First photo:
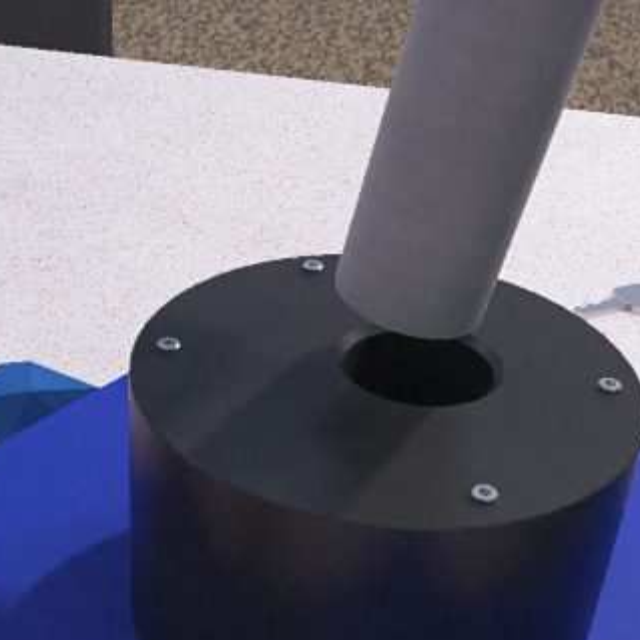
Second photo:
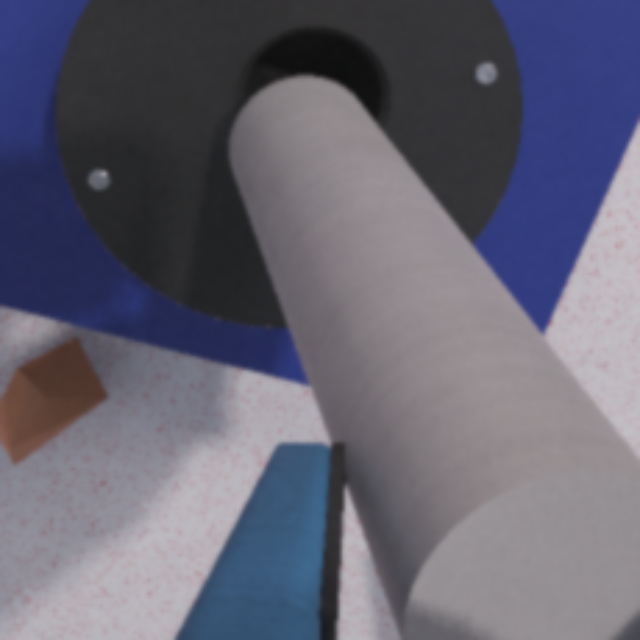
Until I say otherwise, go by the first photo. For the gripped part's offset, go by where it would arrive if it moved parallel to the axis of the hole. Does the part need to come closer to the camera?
No.

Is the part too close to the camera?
Yes.

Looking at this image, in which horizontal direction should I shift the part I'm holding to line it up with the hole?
To the right.

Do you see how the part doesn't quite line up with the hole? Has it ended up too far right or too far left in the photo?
It's ended up too far left.

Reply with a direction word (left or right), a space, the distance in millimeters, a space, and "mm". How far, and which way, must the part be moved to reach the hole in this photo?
right 4 mm

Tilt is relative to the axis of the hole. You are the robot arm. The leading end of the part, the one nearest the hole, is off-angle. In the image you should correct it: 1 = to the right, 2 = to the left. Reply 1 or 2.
1
